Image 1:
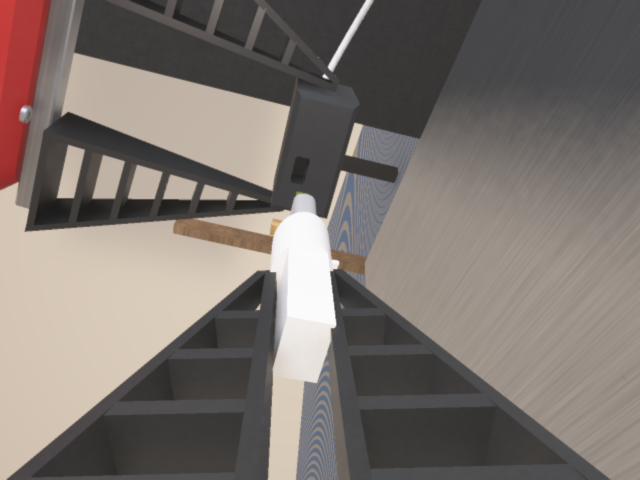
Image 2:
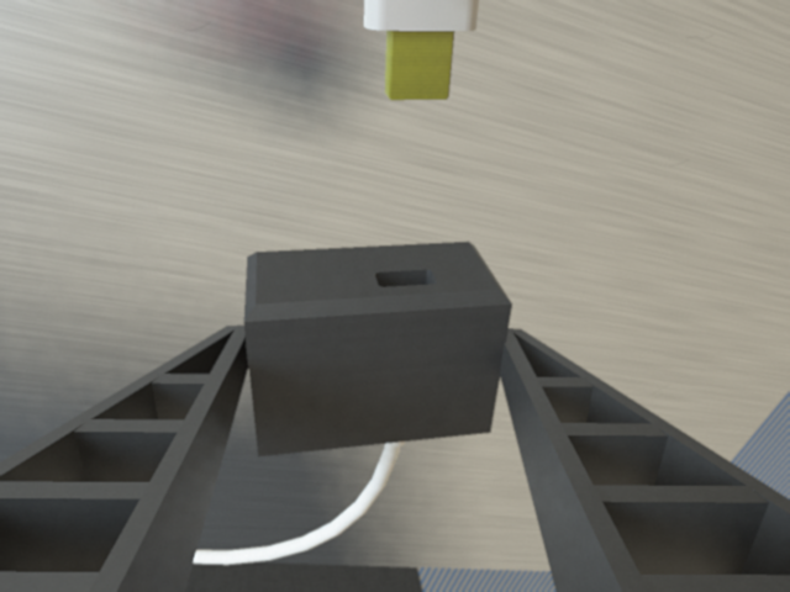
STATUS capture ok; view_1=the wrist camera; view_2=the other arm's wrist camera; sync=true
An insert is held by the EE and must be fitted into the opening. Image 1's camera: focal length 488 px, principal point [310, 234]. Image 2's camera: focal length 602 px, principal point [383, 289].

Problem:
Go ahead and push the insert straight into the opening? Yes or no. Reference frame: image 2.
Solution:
Yes. It's lined up and straight, so slide it straight in.

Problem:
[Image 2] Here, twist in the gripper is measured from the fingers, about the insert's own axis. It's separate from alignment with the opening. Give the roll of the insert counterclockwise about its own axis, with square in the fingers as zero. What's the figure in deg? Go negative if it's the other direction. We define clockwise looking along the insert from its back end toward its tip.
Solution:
-14
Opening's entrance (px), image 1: [299, 170]
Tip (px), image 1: [299, 205]
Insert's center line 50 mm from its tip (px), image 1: [302, 326]
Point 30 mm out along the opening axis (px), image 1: [299, 211]
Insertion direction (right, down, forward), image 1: [-0.02, -0.46, 0.89]
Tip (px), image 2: [416, 97]
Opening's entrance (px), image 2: [405, 278]
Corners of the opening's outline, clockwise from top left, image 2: [374, 272], [430, 269], [437, 283], [378, 287]
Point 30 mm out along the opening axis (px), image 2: [417, 67]
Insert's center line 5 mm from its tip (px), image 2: [418, 55]
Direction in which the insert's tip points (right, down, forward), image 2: [-0.03, 0.86, 0.51]
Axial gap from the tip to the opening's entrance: 26.4 mm
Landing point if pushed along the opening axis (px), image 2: [405, 278]
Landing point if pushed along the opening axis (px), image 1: [299, 170]
